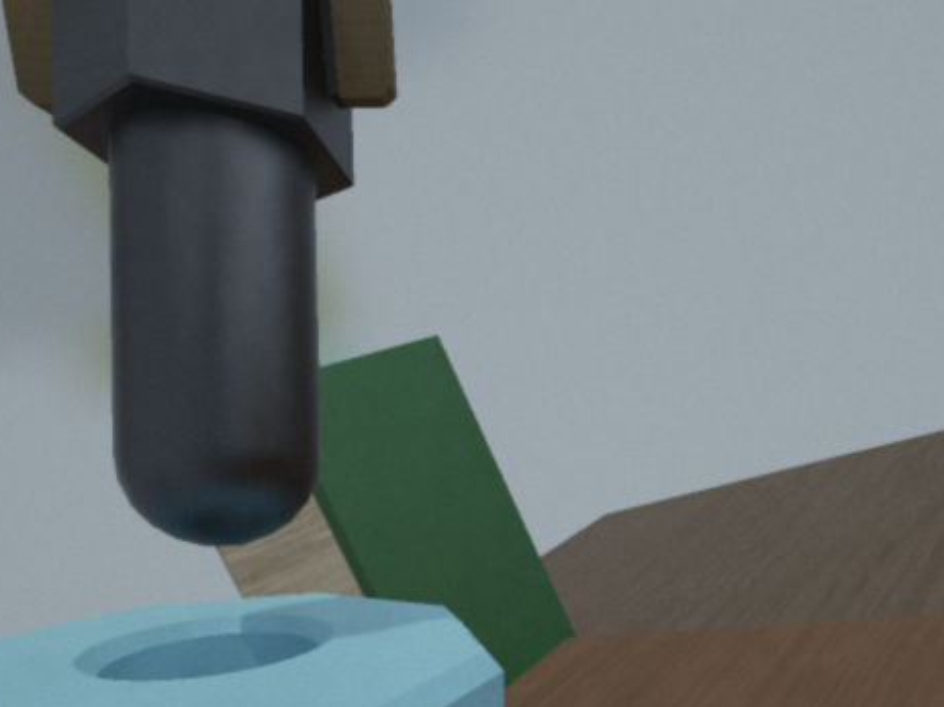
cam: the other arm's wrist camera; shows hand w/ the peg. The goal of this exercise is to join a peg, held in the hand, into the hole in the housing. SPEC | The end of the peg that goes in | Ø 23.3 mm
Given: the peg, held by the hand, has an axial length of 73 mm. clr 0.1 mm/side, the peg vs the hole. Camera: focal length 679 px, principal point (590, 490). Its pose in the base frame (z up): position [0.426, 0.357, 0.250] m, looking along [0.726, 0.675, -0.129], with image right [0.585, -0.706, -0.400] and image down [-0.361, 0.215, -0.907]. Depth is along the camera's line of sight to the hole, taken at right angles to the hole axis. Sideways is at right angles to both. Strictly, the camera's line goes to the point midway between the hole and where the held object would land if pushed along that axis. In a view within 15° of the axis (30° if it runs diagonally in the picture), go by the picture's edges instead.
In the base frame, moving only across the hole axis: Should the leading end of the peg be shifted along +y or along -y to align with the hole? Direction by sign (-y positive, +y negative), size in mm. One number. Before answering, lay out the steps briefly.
Move right ≈ -1.5 mm, along [0.87, -0.30, -0.38]
Move farther from the camera ≈ -3.9 mm, along [0.37, 0.92, 0.13]
y: -1.5 × -0.3 + -3.9 × 0.92 = -3.1 mm
Answer: 3.1
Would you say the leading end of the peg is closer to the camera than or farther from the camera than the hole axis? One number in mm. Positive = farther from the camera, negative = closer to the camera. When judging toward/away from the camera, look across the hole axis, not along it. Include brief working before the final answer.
Leading end at (225, 545), hole at (214, 642)
Gap along the axis ≈ 11.3 mm
Pushed straight in, it lands at (228, 633)
Its miss has a component of 7.6 px farther from the camera
Scale that way ≈ 1.96 px/mm
Offset = 7.6 / 1.96 = 3.9 mm
Answer: 3.9
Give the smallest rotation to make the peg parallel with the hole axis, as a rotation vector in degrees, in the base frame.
[5, -3, -2]
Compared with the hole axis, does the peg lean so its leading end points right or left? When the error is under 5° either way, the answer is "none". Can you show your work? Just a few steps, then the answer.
Leading end at (225, 545)
50 mm back along its center line: (217, 159)
If it were straight, that would be at (211, 141)
The difference has a component of 6.8 px right
At about 9.2 px/mm, that's 6.8 / 9.2 = 0.7 mm
Its rear end leans asin(0.7 / 50) = 1° that way, so its leading end points left
Answer: none
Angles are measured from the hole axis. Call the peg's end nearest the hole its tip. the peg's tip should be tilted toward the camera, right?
no
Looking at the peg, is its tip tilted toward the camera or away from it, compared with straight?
toward
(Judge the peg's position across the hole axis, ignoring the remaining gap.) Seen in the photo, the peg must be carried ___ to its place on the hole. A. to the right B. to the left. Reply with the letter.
B
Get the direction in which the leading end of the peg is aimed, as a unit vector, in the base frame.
[-0.36, 0.17, -0.92]
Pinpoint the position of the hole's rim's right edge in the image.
(317, 629)
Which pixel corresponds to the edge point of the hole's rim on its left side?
(96, 656)
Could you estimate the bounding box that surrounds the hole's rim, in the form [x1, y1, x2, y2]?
[95, 618, 318, 674]
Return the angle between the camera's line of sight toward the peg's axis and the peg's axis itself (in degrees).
88°
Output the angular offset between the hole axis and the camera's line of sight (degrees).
76°
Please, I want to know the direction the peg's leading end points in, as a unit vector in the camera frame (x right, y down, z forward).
[0.04, 1.00, -0.03]
